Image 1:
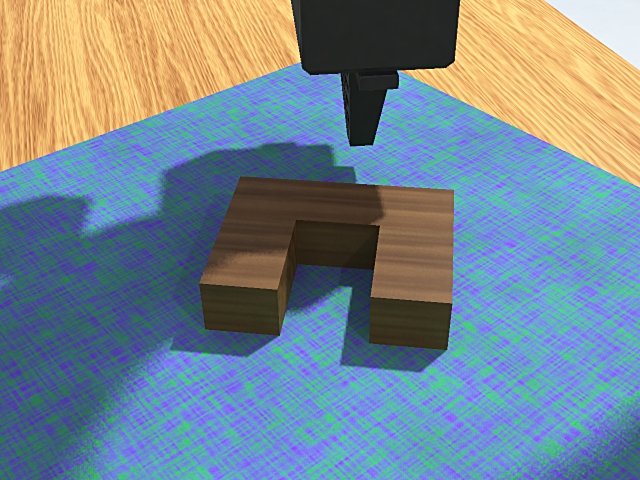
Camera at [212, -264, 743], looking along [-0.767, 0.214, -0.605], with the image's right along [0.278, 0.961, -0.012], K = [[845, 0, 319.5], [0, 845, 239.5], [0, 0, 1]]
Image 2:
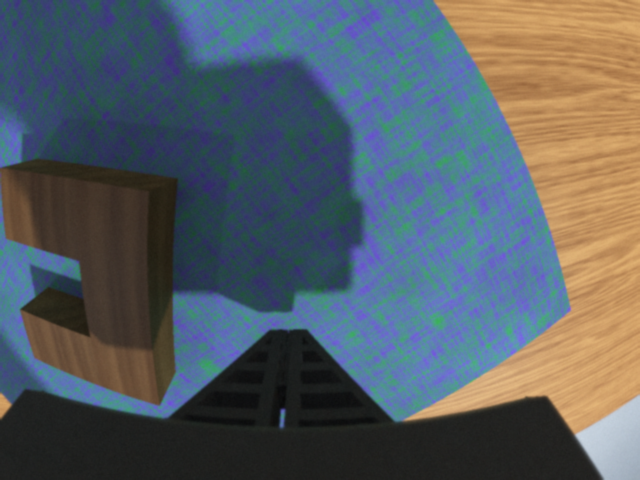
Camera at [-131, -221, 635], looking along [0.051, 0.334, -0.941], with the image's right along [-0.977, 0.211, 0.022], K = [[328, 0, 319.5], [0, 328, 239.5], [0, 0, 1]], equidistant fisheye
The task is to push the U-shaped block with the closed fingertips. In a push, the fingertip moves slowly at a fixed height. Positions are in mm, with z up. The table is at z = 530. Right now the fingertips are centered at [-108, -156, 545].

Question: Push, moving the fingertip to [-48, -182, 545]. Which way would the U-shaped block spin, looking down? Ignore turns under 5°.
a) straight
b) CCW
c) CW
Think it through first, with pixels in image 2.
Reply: The push goes from [289, 341] to [116, 301].
In image 2, it goes mostly left.
The center of mass is at [93, 286]. Projected to the push's height, it's at [87, 291].
The push's line passes through the center of mass.
Pushing left, through the center of mass, slides it with almost no turn.
Answer: a

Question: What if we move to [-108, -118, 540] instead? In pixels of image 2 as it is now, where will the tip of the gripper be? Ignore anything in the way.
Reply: [313, 400]

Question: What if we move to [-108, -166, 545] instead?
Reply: [281, 317]

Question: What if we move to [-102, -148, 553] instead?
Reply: [277, 374]

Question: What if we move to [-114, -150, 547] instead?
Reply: [310, 353]

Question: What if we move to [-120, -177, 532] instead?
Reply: [311, 262]

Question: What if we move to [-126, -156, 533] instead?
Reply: [339, 312]

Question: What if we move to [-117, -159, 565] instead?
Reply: [314, 366]
